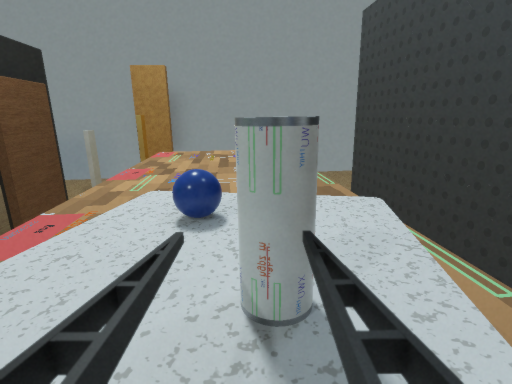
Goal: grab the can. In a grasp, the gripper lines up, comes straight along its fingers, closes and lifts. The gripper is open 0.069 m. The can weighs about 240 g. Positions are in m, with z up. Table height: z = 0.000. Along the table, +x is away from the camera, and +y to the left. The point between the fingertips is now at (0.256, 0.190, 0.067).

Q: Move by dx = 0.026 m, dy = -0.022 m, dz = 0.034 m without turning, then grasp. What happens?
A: It's held firmly, and lifts cleanly.
